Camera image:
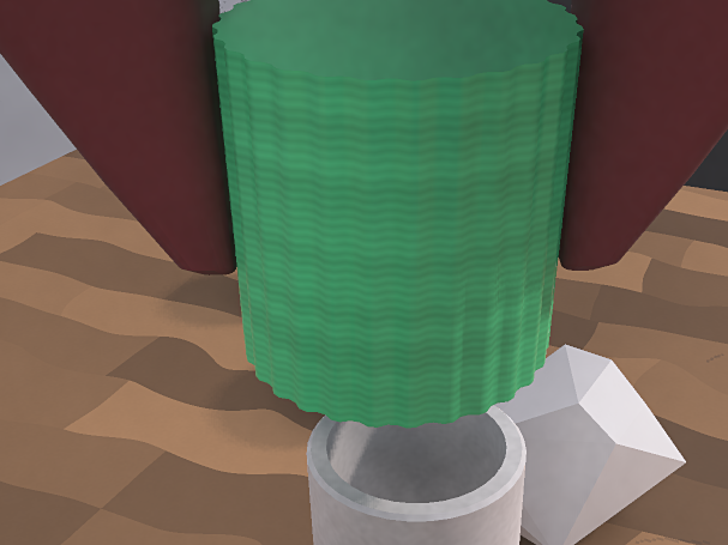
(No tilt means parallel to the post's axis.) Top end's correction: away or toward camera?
away

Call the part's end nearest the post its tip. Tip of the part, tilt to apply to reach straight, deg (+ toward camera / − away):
2°

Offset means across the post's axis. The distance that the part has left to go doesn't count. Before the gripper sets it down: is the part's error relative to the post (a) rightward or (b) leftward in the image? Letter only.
b

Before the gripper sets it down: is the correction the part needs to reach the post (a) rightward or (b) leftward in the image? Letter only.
a

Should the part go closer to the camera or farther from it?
Closer
